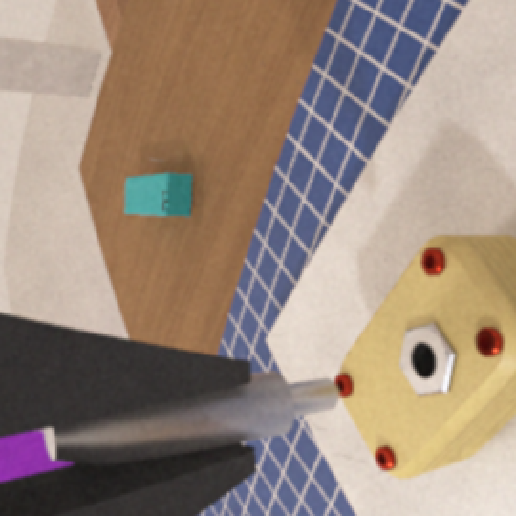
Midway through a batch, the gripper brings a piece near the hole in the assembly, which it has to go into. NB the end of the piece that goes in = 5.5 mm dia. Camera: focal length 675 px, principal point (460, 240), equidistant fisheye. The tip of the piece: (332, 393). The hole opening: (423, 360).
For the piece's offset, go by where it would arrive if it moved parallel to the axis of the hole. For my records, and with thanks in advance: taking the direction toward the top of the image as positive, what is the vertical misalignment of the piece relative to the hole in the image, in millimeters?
-2.7 mm

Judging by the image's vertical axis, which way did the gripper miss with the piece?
Down

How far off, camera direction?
12.3 mm too far from the camera.

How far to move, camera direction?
12.3 mm toward the camera.

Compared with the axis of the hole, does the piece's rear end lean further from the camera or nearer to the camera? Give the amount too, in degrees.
0.0°
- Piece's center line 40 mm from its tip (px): (102, 428)
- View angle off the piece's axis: 54.9°
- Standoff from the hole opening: 10.5 mm
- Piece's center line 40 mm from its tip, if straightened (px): (102, 428)
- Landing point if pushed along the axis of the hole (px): (380, 384)
